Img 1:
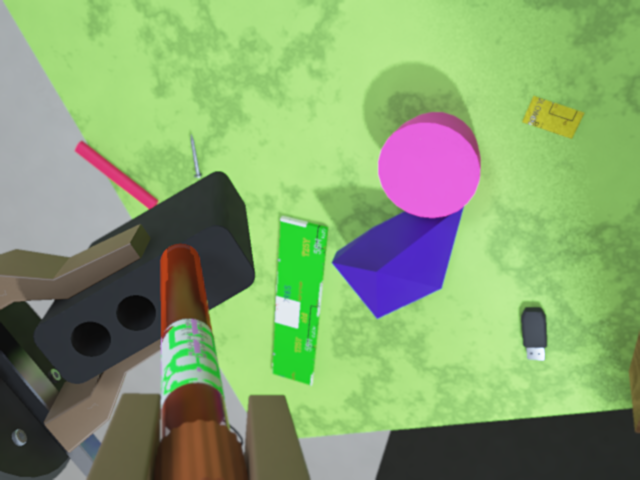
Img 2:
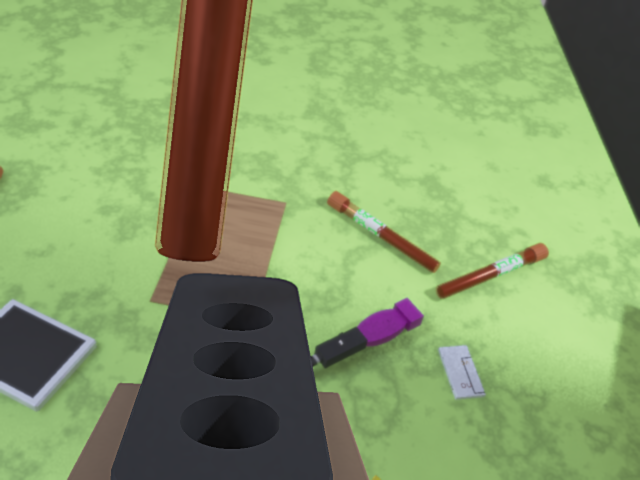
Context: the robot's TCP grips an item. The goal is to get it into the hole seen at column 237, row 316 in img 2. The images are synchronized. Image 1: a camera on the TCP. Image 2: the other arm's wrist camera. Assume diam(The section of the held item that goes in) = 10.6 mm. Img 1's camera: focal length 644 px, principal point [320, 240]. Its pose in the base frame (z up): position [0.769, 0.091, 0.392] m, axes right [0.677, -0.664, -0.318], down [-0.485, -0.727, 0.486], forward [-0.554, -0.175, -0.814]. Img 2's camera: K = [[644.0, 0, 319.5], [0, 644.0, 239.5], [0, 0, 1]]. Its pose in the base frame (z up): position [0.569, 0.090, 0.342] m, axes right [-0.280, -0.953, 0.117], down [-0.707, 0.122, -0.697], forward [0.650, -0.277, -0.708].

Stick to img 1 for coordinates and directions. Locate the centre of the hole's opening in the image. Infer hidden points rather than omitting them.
[181, 286]
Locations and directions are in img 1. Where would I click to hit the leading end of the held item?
[180, 260]
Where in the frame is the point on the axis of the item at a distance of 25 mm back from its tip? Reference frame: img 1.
[183, 295]
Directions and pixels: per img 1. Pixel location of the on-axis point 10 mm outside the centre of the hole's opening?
[179, 299]
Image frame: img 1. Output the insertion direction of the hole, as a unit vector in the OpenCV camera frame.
[-0.14, -0.29, 0.95]
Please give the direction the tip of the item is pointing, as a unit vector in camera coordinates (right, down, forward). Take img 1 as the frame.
[-0.23, -0.30, 0.92]
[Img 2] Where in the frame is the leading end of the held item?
[187, 254]
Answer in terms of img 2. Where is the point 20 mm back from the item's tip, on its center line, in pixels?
[201, 131]
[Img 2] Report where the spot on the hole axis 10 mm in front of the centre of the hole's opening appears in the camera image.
[242, 256]
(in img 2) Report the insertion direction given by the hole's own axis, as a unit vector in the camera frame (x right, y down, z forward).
[-0.10, 0.96, 0.26]
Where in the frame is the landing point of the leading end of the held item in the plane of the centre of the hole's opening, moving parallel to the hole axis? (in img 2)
[184, 299]
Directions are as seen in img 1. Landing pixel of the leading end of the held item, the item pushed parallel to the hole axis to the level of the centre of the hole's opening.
[182, 251]
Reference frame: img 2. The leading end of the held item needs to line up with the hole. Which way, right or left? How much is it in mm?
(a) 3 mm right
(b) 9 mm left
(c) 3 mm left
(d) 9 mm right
d
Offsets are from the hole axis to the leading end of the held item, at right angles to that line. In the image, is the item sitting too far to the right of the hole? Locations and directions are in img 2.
No
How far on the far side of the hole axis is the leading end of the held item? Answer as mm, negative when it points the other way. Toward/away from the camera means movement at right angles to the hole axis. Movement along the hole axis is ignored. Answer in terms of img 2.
6
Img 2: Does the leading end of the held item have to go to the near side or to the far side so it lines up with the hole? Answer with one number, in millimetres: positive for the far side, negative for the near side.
-6
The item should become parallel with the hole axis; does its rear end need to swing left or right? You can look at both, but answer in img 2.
left
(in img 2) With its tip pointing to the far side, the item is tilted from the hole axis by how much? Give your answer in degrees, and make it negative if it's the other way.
-4
